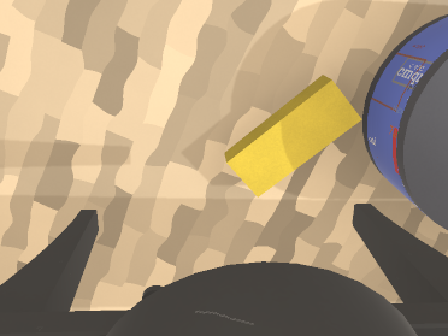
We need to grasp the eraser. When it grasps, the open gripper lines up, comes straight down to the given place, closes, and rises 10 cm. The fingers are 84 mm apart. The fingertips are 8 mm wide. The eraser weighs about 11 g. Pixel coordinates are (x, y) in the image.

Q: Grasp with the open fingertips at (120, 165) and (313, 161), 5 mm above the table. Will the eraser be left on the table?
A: Yes
